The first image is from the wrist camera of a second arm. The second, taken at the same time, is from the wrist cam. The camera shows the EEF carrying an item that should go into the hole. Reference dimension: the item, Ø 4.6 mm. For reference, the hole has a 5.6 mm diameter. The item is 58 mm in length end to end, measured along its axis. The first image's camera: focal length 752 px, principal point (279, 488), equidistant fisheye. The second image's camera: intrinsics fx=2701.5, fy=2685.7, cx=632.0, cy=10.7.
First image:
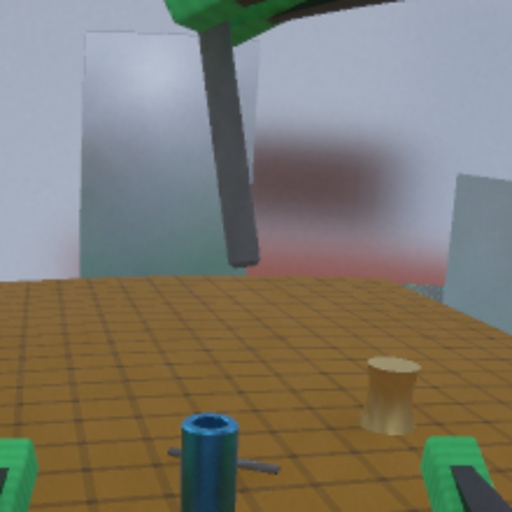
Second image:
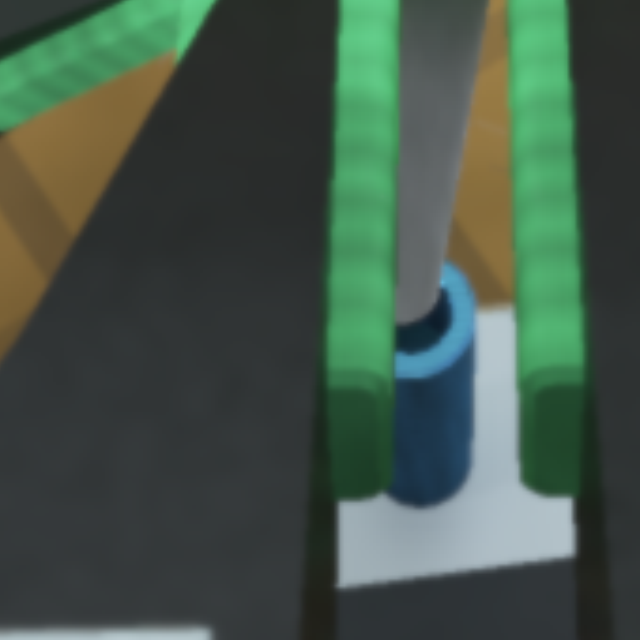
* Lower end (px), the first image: (245, 267)
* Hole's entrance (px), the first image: (210, 422)
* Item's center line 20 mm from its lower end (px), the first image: (227, 131)
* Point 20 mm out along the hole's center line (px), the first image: (214, 294)
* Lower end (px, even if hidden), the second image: (398, 293)
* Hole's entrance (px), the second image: (410, 311)
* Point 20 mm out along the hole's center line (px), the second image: (404, 237)
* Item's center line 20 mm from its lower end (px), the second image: (422, 123)
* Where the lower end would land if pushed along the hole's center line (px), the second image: (405, 378)
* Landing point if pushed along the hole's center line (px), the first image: (237, 427)
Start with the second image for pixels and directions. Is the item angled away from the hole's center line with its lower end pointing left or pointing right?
Left
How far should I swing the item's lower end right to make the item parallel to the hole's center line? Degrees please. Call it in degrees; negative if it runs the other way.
4
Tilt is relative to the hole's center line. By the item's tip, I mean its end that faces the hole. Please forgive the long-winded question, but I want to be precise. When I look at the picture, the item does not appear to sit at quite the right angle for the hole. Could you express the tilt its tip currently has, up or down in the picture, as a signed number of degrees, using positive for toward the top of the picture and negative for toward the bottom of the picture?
-13°
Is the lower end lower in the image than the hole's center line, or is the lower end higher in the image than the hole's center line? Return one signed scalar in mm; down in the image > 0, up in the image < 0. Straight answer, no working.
4.6
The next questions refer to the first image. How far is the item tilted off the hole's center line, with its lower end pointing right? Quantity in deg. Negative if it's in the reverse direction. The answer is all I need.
10
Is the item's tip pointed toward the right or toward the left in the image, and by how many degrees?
Toward the right, 10°
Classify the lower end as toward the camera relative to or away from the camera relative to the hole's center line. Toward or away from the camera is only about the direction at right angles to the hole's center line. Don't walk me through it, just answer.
Toward
